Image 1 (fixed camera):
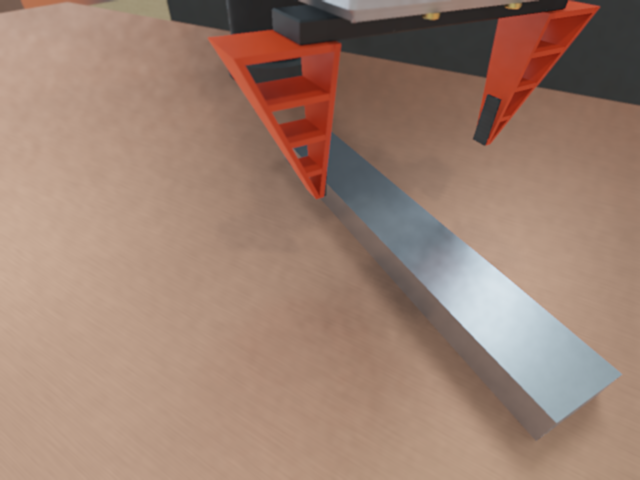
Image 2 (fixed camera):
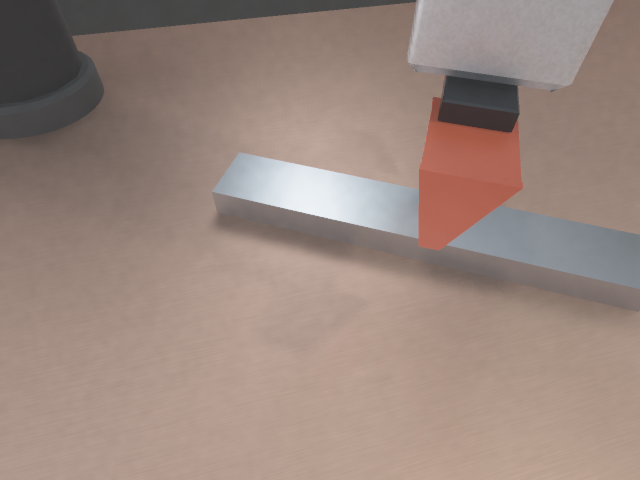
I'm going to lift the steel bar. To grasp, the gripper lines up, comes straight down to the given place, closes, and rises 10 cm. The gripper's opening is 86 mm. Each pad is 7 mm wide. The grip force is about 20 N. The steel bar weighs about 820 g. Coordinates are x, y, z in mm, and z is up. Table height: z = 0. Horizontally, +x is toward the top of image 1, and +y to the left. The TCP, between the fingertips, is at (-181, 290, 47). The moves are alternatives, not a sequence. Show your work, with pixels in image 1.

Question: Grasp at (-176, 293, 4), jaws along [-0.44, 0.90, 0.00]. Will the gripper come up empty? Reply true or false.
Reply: Open fingertips: (310, 257) and (448, 210)
Their height above the table: 4 mm
Way in: clear.
The fingers overlap it by 11 mm from their tips.
Width at the pads: 33 mm
Once gripped, the pads press on it head-on.
Weight: about 820 g
Center of mass: (393, 228), 2 mm horizontally from the middle of where it's gripped
The pads can hold that.
Answer: false

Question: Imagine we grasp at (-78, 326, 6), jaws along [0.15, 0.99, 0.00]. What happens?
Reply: Open fingertips: (262, 134) and (381, 144)
Their height above the table: 6 mm
Way in: clear.
The fingers overlap it by 9 mm from their tips.
They meet a corner or a slope.
That's too steep for friction to hold.
Answer: It slips out as the fingers close.

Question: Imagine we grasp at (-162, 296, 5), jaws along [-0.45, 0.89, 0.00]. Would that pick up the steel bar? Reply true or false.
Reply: Open fingertips: (306, 236) and (438, 193)
Their height above the table: 5 mm
Way in: clear.
The fingers overlap it by 10 mm from their tips.
Width at the pads: 33 mm
Once gripped, the pads press on it head-on.
Weight: about 820 g
Center of mass: (393, 228), 16 mm horizontally from the middle of where it's gripped
The pads can hold that.
Answer: true
